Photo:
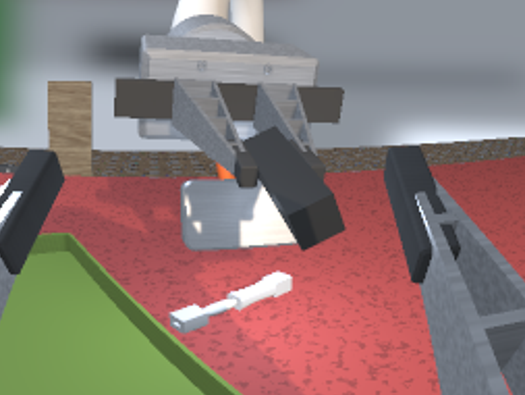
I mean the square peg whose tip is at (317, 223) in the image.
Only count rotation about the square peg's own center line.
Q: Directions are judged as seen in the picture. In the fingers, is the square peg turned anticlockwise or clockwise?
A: Anticlockwise
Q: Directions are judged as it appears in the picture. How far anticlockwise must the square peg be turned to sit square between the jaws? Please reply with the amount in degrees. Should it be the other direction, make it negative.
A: -27.3
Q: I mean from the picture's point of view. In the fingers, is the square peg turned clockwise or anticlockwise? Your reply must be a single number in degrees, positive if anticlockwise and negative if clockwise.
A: 27.3
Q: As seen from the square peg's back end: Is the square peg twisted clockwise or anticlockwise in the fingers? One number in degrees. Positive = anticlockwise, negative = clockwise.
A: -27.3
